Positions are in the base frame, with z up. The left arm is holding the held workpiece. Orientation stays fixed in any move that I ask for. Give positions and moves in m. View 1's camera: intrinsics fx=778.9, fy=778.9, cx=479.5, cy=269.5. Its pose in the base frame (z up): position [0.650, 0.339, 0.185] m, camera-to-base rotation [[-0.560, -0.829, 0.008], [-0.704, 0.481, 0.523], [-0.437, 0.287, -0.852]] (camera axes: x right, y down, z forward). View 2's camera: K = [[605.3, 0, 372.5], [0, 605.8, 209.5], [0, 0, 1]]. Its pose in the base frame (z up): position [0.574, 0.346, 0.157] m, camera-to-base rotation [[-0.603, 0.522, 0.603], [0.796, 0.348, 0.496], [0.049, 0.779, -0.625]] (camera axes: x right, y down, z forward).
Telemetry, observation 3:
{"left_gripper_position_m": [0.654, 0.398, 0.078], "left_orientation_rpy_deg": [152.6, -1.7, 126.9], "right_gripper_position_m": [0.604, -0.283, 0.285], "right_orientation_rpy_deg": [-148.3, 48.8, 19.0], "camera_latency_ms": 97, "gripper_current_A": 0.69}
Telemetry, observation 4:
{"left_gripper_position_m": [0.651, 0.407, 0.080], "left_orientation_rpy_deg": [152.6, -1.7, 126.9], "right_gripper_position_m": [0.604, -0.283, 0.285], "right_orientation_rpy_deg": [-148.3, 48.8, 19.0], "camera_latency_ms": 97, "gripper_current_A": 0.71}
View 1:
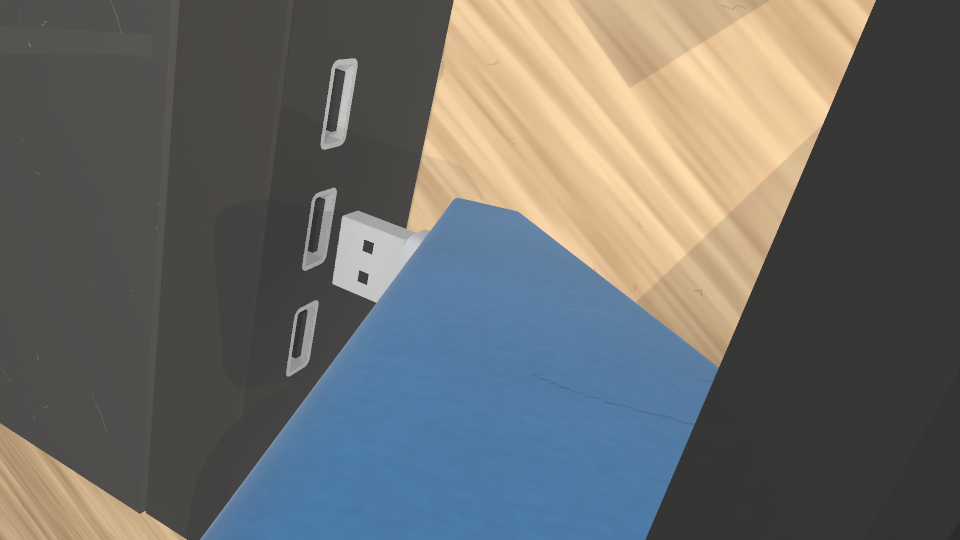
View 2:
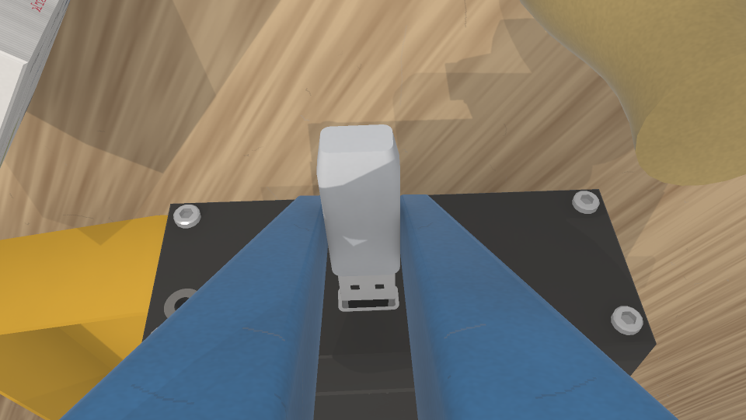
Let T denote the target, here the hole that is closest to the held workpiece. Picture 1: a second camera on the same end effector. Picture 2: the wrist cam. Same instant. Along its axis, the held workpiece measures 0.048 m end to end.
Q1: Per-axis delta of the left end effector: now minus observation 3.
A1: [-0.003, 0.009, 0.002]
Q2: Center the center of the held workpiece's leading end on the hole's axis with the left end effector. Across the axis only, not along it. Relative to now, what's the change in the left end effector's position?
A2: [0.000, 0.000, -0.002]
